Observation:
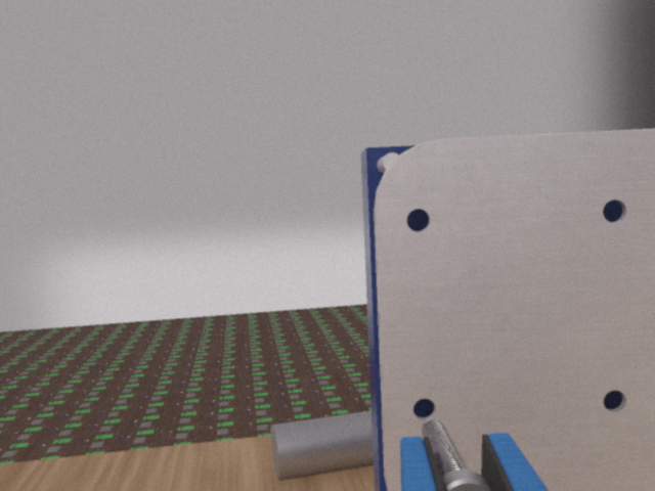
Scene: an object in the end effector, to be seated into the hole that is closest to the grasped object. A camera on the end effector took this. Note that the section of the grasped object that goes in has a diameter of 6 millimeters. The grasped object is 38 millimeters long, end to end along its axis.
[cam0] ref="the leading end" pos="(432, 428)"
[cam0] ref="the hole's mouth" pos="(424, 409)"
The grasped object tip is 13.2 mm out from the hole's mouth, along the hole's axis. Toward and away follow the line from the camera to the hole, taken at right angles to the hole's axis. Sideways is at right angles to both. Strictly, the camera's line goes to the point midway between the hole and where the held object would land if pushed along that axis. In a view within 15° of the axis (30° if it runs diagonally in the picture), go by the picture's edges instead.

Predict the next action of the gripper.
It's lined up and straight, so push it straight in.
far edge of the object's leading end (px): (437, 438)
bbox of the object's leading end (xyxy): [421, 417, 443, 439]
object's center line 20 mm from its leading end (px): (448, 465)
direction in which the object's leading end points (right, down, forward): [0.00, -0.10, 1.00]
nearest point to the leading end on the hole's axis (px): (432, 428)
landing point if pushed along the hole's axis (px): (424, 409)
